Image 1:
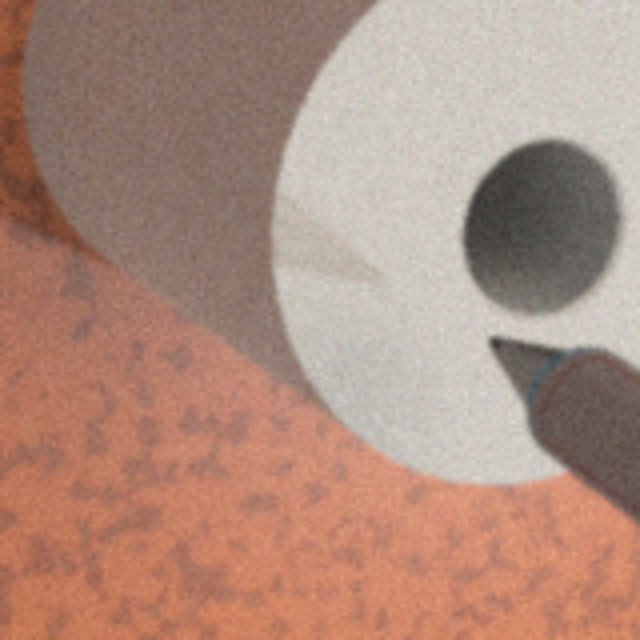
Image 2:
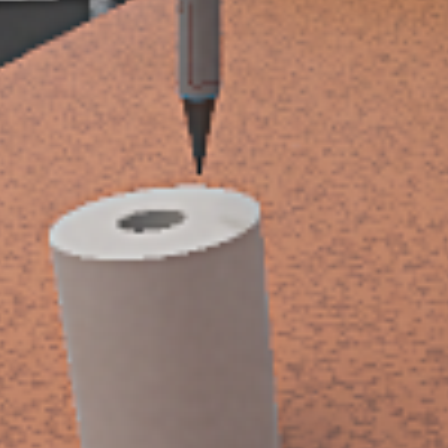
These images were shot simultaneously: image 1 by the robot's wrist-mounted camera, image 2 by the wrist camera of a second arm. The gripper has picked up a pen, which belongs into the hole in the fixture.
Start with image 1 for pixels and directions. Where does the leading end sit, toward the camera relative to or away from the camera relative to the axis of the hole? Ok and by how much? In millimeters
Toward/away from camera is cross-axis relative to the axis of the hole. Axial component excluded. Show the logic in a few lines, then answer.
Image 1: leading end at (492, 341), hole at (545, 230)
Image 2: leading end at (199, 173), hole at (151, 219)
Let g be the gap along the axis, d the offset away from image 1's camera, and s the offset downward in image 1
s ≈ 11.3 mm
In image 1 it looks -0.2 mm out along the axis: 0.54 g + 0.84 d - 0.04 s = -0.2
In image 2 it looks 9.5 mm out along the axis: 0.95 g + 0.27 d + 0.16 s = 9.5
Solving: g = 9.8 mm, d = -6.0 mm
Answer: toward, 6.0 mm

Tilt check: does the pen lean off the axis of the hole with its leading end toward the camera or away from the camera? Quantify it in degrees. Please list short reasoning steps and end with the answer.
If it were straight, the pen would be seen about 33° from end-on
It's seen about 26° from end-on
Its rear end leans 33 - 26 = 7° toward the camera, so its leading end points away from the camera
Answer: away, 7°
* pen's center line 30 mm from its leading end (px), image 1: (632, 439)
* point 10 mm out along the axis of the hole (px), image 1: (599, 255)
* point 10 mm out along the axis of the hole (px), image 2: (147, 180)
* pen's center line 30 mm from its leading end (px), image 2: (199, 52)
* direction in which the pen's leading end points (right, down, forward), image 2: [0.06, 0.87, 0.49]
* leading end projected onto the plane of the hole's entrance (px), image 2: (202, 211)
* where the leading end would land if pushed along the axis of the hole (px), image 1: (442, 312)

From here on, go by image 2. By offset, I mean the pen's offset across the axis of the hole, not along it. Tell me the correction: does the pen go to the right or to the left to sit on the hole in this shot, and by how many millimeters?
To the left, 12.7 millimeters

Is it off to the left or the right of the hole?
right
